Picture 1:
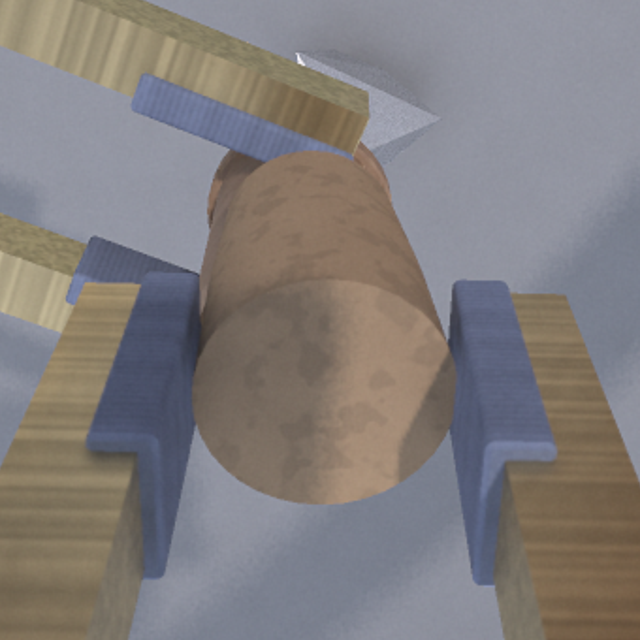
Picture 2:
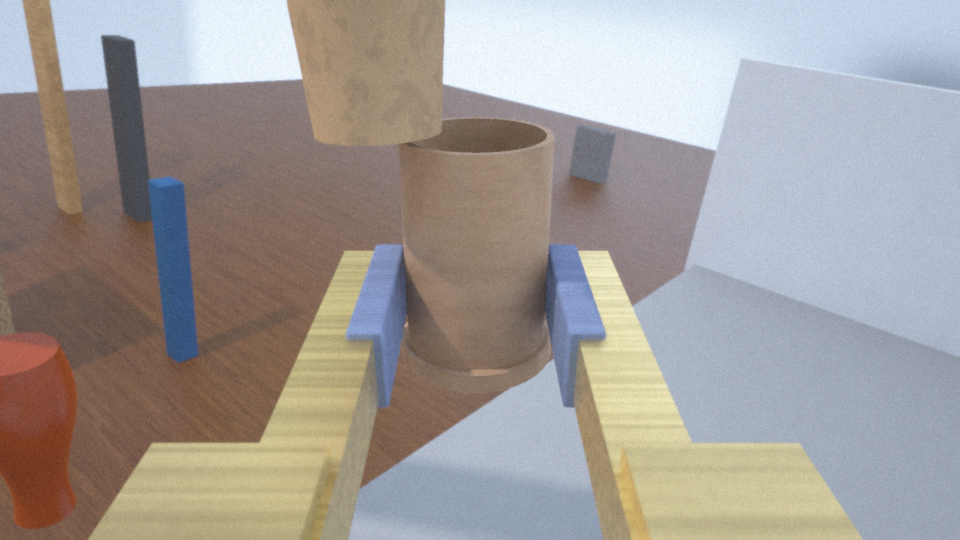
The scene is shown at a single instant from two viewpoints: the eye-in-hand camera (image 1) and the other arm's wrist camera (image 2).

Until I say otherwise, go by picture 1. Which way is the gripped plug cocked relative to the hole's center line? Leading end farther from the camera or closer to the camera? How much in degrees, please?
Farther, 1°

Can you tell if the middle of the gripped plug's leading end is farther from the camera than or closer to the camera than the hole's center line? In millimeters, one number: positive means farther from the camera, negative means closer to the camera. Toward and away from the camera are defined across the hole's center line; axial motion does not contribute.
-17.8

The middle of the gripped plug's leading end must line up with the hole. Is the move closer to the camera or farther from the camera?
Farther

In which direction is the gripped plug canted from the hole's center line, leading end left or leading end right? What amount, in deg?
Left, 3°

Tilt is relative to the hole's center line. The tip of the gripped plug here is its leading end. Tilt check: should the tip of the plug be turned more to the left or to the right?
right
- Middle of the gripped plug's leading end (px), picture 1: [310, 230]
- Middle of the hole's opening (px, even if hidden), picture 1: [290, 340]
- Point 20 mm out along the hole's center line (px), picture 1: [284, 419]
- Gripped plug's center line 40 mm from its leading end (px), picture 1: [324, 390]
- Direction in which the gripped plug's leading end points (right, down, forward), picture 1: [-0.07, -0.49, 0.87]
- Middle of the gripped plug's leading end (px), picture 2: [378, 133]
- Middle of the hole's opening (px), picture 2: [476, 133]
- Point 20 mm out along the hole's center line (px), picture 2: [476, 18]
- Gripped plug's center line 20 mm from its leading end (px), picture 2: [368, 13]
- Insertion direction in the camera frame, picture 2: [0.00, 0.90, 0.43]
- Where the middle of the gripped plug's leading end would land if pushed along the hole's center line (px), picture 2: [379, 139]
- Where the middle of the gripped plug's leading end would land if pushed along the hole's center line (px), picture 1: [310, 227]

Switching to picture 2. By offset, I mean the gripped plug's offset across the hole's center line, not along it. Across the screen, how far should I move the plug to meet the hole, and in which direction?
17.7 mm to the right

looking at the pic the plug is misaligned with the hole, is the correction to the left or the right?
to the right
